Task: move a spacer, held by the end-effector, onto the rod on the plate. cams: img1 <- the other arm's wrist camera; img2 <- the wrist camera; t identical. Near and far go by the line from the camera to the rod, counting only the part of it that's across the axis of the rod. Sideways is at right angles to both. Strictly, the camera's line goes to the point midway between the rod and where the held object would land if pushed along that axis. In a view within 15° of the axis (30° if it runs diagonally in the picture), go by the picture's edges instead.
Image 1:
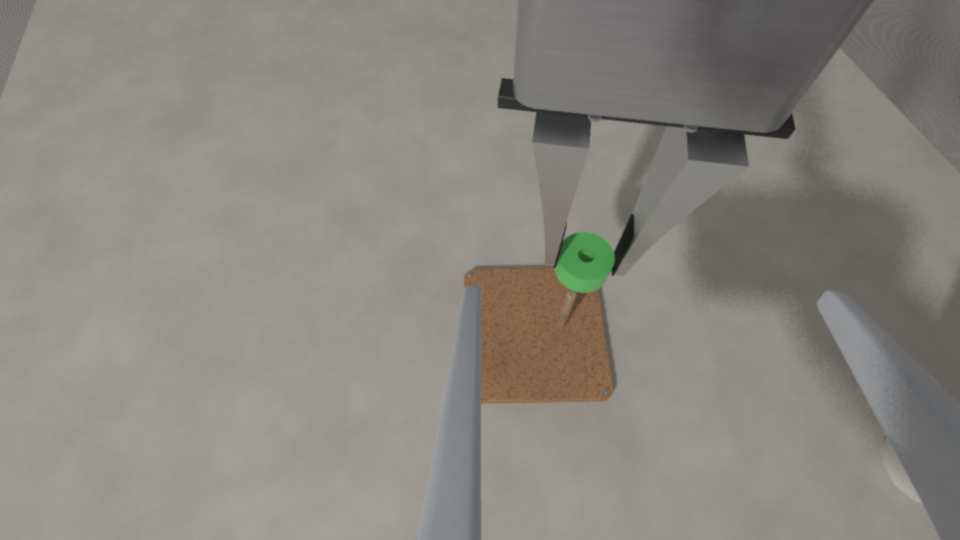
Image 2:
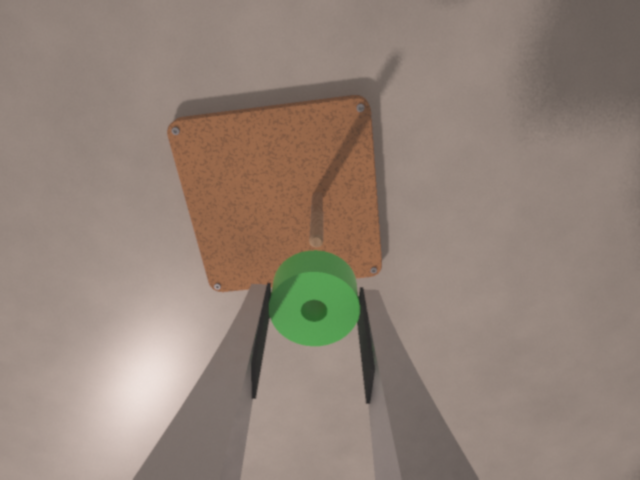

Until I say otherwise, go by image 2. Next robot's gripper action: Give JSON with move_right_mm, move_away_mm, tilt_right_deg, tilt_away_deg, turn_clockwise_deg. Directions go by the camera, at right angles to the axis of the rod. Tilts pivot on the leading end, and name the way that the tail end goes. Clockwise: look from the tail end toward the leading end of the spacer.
{"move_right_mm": 0.1, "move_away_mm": -0.9, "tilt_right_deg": 0, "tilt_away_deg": 0, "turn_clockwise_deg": 0}
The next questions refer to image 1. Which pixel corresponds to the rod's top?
(572, 293)
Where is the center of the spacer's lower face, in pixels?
(581, 268)
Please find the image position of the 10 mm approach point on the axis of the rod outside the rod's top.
(574, 286)
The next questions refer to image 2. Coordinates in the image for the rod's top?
(316, 242)
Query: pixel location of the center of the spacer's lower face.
(314, 286)
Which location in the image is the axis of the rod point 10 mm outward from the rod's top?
(315, 252)
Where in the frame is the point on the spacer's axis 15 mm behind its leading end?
(314, 309)
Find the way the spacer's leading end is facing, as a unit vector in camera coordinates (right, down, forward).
[0.01, -0.46, 0.89]
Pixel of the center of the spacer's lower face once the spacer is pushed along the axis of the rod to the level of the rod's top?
(316, 243)
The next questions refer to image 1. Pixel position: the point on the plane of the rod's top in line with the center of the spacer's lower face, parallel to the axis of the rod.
(571, 294)
